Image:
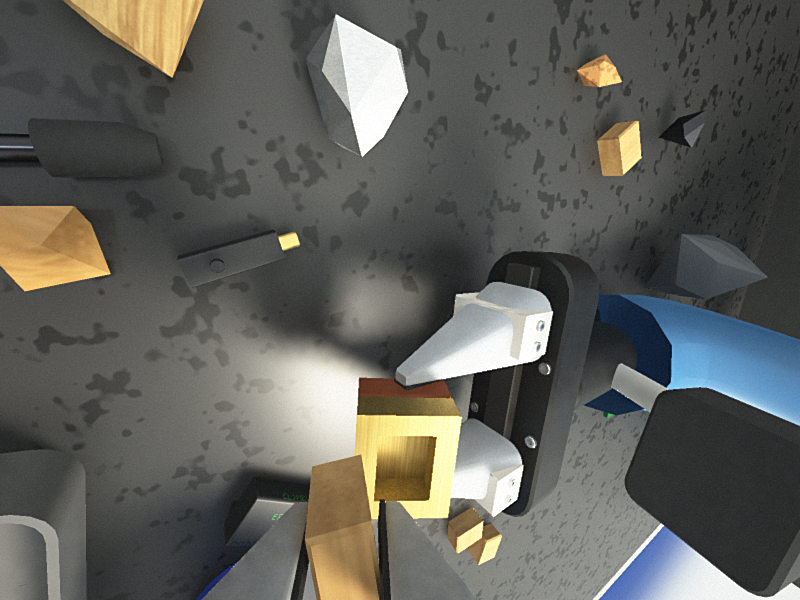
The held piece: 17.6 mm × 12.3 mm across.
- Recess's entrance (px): (404, 469)
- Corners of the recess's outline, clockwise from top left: (378, 435), (437, 436), (429, 500), (373, 501)
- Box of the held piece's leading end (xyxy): [316, 456, 366, 522]
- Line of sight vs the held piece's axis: 36°
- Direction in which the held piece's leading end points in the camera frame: [-0.20, -0.11, 0.97]
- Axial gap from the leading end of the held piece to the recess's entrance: 9 mm
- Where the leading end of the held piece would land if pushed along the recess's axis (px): (344, 465)
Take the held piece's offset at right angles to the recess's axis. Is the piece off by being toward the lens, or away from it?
Toward the lens, 3 mm.
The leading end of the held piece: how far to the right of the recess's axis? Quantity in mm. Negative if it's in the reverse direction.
-17
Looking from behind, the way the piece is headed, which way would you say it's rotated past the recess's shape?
Counterclockwise.
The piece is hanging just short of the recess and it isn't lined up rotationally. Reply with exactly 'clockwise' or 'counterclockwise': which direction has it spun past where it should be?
counterclockwise
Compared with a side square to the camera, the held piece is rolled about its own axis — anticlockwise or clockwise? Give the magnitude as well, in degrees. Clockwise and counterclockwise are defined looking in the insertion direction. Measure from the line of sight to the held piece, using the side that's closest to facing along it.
7° anticlockwise
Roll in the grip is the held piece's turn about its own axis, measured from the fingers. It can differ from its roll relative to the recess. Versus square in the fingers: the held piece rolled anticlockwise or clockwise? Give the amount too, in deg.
12° anticlockwise
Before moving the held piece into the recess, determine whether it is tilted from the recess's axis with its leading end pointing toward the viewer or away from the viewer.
Away
